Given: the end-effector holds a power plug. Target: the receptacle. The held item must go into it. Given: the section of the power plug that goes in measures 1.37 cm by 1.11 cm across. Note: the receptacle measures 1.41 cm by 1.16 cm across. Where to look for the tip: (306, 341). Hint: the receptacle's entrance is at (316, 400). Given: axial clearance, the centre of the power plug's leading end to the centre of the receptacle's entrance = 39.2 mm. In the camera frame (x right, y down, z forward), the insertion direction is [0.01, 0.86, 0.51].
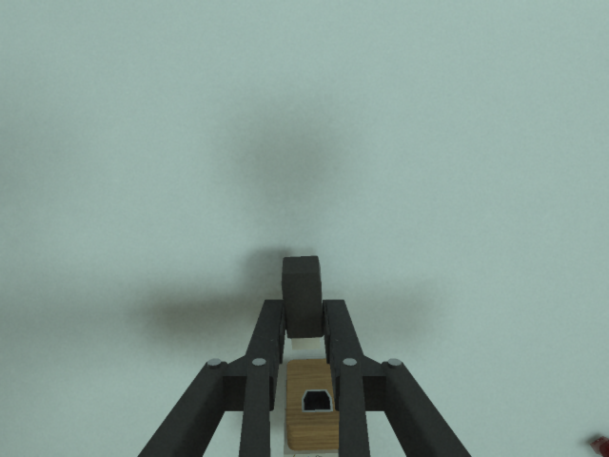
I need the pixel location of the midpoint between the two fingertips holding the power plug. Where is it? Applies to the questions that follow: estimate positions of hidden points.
(304, 311)
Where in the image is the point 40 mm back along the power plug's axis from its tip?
(301, 277)
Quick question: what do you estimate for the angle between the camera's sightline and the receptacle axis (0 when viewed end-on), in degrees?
36°
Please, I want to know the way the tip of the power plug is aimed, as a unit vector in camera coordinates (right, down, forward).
[0.06, 0.86, 0.51]
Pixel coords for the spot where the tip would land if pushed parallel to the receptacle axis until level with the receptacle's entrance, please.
(307, 392)
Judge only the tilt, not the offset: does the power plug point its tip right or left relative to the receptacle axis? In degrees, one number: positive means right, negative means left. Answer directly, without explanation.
2
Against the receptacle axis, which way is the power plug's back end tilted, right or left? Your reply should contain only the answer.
left
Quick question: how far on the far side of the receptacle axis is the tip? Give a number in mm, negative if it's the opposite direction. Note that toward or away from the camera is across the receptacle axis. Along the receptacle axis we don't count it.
5.0
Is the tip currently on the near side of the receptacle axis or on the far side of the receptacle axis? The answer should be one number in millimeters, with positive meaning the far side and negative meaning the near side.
5.0
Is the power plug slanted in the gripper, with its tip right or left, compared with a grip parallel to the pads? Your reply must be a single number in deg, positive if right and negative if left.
3
